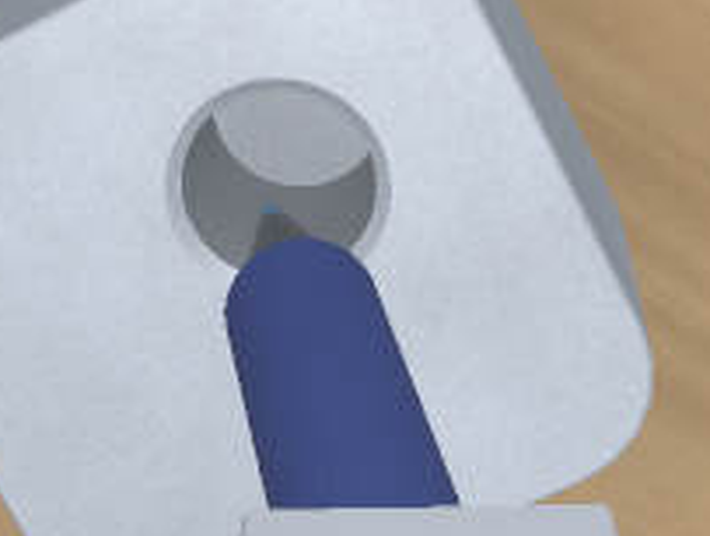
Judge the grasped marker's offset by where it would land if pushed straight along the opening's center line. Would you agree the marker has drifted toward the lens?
Yes

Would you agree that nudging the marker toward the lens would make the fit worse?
Yes

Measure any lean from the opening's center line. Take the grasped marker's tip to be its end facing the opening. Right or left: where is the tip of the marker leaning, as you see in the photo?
left

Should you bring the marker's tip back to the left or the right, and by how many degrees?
The right, 10°
